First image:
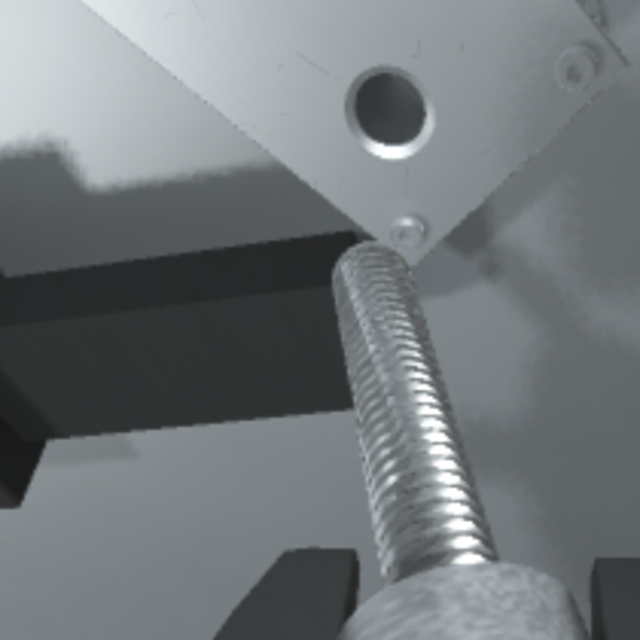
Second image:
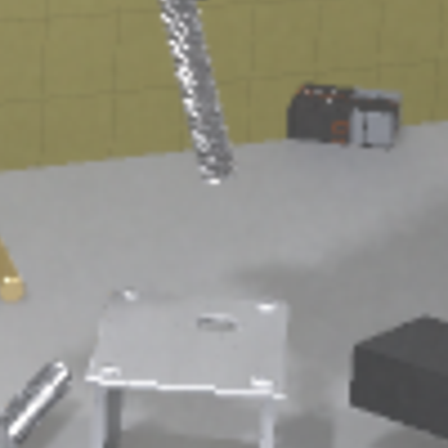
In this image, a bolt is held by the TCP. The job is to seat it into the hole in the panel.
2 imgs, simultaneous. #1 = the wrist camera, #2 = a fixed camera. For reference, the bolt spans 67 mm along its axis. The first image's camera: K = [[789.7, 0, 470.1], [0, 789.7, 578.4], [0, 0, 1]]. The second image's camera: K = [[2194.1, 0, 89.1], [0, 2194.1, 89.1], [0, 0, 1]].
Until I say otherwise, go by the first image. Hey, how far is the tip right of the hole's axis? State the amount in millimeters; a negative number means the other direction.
1.0

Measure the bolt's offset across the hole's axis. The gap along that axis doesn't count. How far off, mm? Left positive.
-1.0 mm

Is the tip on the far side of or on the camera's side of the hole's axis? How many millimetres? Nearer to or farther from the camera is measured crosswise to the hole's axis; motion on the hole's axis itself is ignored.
Camera's side, 1.1 mm

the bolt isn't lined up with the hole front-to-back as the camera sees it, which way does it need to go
back, away from the camera

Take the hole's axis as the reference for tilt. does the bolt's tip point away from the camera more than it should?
yes

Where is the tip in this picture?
(372, 279)

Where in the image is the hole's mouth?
(389, 114)

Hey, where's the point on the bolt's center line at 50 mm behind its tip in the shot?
(441, 571)

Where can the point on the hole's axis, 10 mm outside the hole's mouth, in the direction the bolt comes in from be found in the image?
(383, 151)

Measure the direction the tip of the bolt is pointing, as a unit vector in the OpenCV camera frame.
[-0.20, -0.73, 0.65]

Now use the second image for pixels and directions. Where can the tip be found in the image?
(219, 178)

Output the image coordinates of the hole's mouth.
(216, 323)

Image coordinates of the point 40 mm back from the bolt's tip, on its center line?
(183, 28)

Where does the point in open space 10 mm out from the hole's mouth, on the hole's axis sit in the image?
(218, 286)

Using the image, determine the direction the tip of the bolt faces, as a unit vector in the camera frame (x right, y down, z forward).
[0.23, 0.96, 0.17]

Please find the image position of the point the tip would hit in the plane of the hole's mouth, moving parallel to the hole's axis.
(210, 322)

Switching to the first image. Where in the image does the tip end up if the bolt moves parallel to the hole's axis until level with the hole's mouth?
(397, 108)
